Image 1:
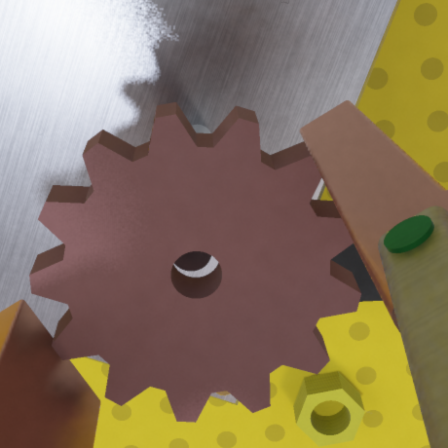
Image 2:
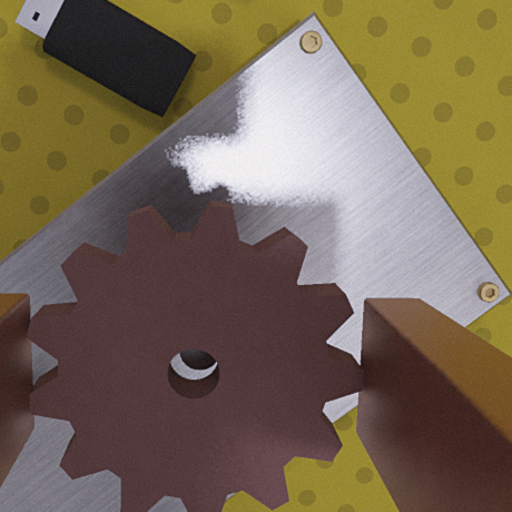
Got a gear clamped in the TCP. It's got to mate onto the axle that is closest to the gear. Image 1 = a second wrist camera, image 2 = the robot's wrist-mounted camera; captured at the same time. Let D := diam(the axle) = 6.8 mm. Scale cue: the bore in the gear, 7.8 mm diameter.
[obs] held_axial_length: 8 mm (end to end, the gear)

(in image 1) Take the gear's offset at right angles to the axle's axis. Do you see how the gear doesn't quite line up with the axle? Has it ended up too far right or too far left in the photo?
It's ended up too far right.

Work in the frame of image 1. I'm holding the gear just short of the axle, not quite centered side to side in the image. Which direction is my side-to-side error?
Rightward.

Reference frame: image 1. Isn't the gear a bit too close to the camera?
Yes

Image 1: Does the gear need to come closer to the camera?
No.

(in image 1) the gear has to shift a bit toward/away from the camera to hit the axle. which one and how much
away, 0.7 mm

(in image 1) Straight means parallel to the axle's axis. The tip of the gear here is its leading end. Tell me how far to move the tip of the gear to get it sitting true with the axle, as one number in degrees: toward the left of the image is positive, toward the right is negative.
-2°

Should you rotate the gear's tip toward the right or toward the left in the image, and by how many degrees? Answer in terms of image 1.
Toward the right, 2°
